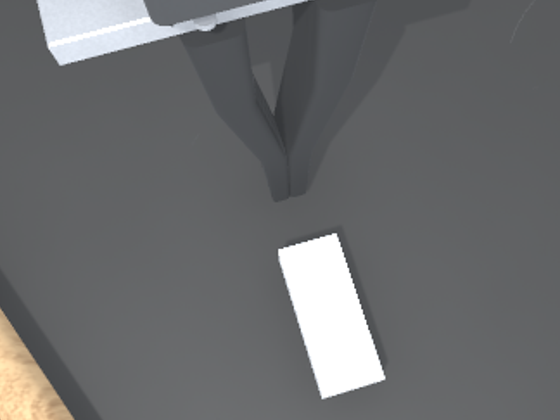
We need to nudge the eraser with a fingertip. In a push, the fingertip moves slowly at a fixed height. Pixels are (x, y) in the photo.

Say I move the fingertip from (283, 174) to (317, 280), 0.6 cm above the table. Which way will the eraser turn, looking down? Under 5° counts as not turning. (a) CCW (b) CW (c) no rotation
c
